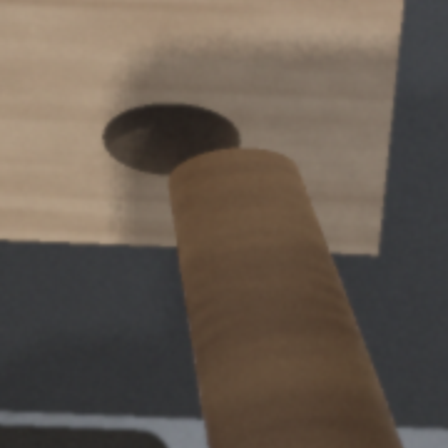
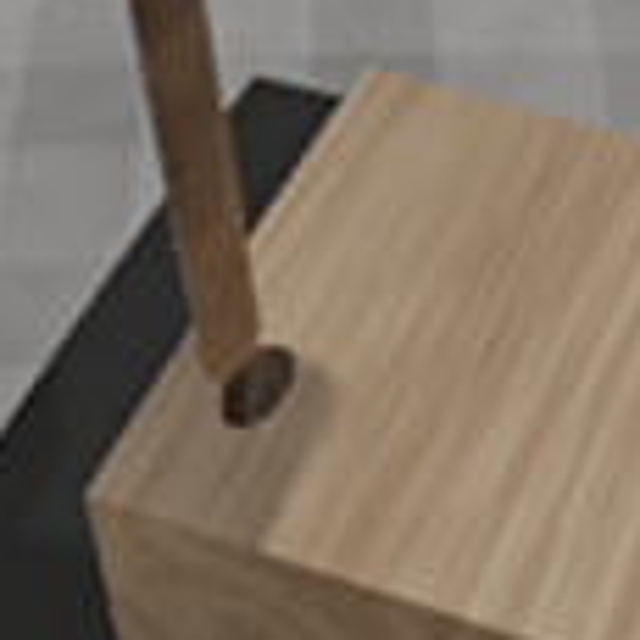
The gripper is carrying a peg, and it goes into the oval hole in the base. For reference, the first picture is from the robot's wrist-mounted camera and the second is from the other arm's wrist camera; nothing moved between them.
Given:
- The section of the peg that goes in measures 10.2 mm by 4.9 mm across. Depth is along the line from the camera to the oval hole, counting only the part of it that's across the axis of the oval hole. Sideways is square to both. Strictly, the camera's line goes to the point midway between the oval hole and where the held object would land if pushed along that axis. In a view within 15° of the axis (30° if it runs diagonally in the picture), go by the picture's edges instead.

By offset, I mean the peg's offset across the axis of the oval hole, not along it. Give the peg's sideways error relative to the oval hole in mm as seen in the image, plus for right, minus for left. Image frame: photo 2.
-2.1 mm
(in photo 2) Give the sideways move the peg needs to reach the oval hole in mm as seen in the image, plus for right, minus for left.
+2.1 mm
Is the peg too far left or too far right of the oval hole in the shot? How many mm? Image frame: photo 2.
Left, 2.1 mm
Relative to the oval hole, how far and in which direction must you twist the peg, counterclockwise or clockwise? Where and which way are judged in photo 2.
Twist it 9° clockwise.
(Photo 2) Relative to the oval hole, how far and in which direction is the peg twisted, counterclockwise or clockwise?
It's twisted 9° counterclockwise.
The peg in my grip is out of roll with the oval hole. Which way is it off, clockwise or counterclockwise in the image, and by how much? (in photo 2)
Counterclockwise, by 9°.
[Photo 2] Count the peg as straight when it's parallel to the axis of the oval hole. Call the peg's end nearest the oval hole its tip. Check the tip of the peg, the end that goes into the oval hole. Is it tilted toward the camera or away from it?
Toward the camera
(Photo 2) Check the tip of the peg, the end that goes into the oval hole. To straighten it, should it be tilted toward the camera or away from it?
Away from it
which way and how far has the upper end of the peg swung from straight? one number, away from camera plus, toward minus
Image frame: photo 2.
+3°
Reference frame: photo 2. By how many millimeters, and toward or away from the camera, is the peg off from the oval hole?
3.4 mm toward the camera.
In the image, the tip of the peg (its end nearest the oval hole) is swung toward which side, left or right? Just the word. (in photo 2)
right
